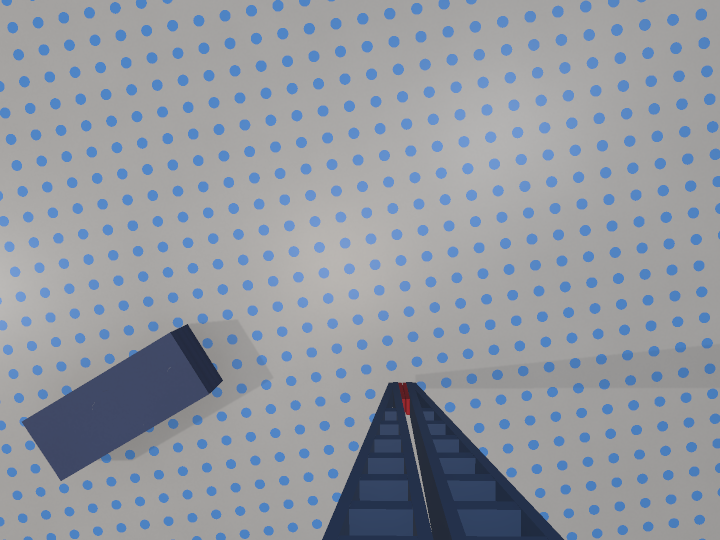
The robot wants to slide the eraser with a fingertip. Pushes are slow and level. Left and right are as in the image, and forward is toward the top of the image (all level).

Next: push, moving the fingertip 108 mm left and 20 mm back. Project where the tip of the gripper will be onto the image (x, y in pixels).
(94, 443)

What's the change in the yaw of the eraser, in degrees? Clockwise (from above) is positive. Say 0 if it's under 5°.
12

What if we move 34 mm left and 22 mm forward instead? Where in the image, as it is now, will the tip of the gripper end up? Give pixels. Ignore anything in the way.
(302, 324)
